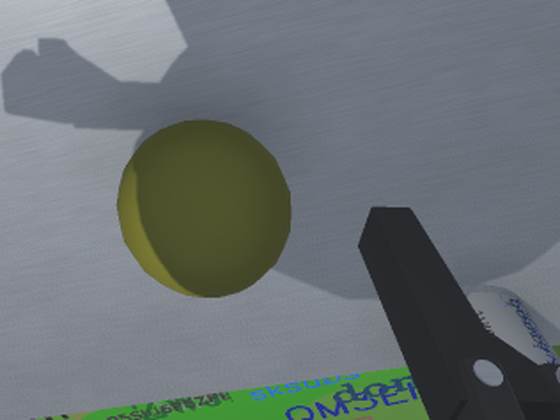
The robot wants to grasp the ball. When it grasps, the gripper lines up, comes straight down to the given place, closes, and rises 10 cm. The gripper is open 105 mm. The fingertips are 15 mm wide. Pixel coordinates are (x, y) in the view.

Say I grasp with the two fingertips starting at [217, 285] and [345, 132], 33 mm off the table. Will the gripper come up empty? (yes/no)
yes
